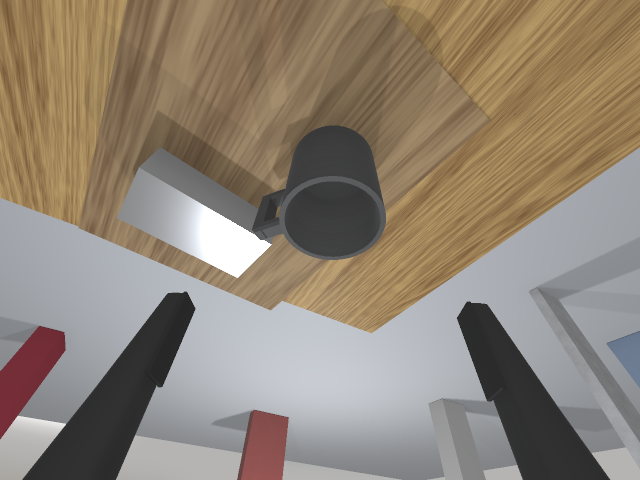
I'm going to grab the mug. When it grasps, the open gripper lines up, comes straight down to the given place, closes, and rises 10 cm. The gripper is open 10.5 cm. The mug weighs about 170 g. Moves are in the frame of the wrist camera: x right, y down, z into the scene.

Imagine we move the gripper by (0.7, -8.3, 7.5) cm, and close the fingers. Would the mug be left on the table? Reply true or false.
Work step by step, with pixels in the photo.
Open fingertips: (253, 149) and (413, 153)
Their height above the table: 4.8 cm
Way in: clear.
The fingers overlap it by 3.1 cm from their tips.
They only catch its edge, so the first finger pushes it aside.
Answer: true

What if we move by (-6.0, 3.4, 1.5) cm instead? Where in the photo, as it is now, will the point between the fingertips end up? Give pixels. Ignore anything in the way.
(188, 374)

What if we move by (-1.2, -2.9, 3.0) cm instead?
(299, 231)
